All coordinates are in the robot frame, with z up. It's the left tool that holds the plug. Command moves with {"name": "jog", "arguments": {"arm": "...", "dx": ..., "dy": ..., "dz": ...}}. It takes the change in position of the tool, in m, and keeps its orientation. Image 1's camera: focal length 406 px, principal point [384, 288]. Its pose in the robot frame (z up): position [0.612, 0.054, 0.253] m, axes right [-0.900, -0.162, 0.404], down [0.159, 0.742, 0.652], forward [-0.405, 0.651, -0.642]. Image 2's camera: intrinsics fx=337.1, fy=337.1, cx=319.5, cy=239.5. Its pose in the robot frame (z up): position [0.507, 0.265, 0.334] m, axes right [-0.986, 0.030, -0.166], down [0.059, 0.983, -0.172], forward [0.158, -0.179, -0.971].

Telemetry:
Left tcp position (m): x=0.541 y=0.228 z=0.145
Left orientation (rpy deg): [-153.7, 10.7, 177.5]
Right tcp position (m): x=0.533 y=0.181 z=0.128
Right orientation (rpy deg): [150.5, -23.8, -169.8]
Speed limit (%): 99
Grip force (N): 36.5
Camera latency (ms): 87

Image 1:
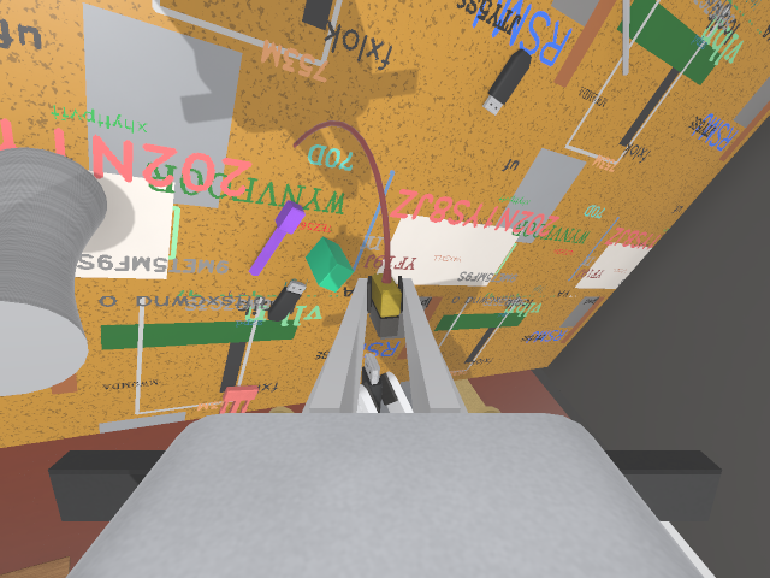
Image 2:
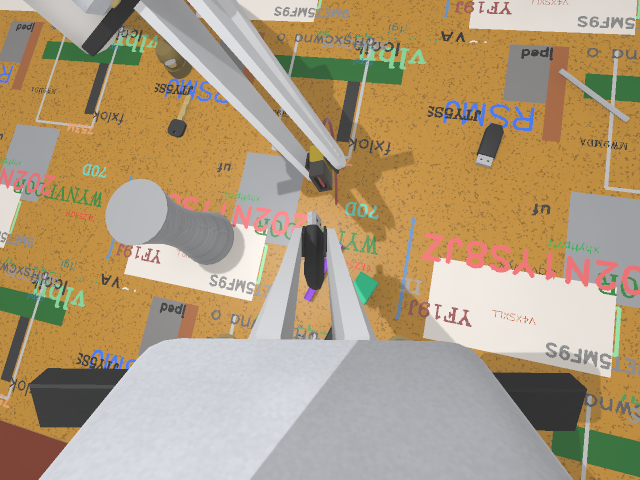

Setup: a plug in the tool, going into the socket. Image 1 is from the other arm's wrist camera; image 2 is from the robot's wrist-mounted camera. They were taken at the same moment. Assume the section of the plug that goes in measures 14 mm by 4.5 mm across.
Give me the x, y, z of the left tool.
x=0.541 y=0.228 z=0.145
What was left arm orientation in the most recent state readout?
[-153.7, 10.7, 177.5]
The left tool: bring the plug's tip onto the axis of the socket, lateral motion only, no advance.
{"name": "jog", "arguments": {"arm": "left", "dx": -0.004, "dy": 0.000, "dz": 0.001}}
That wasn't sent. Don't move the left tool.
{"name": "jog", "arguments": {"arm": "left", "dx": 0.000, "dy": 0.000, "dz": 0.000}}
